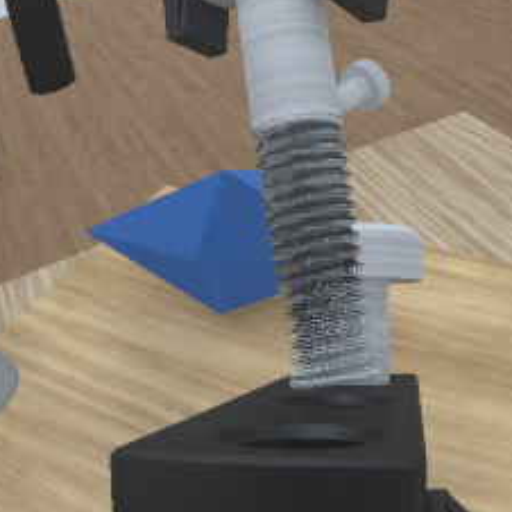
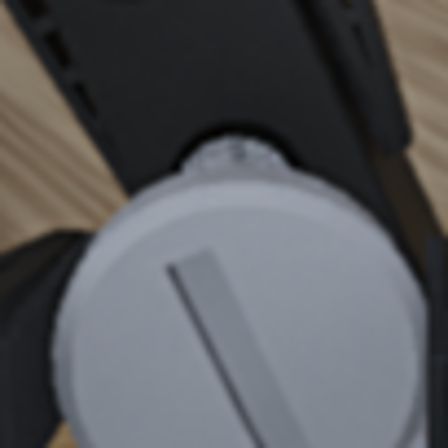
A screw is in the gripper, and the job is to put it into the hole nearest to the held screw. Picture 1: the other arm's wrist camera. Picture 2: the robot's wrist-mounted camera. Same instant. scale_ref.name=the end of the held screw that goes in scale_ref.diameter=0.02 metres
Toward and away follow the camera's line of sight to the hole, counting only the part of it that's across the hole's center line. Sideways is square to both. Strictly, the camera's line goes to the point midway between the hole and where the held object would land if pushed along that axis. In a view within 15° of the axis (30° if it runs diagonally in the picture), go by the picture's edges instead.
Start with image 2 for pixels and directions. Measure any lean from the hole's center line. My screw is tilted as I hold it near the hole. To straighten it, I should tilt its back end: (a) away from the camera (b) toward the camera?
a

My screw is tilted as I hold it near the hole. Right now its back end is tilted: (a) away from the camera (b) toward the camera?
b

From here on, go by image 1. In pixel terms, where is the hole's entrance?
[335, 400]

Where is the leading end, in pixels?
[336, 381]

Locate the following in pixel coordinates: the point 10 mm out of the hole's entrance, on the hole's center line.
[335, 352]

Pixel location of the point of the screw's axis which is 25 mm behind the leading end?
[317, 263]

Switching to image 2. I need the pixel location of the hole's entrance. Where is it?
[239, 188]

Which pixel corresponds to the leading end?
[235, 193]

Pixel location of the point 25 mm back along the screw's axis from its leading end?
[236, 220]

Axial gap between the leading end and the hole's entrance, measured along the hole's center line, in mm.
4 mm

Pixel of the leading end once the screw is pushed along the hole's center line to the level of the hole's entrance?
[238, 187]

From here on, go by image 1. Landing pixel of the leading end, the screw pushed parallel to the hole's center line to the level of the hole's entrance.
[336, 400]

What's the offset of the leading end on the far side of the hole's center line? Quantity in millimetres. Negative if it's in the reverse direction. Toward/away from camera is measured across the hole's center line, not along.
0
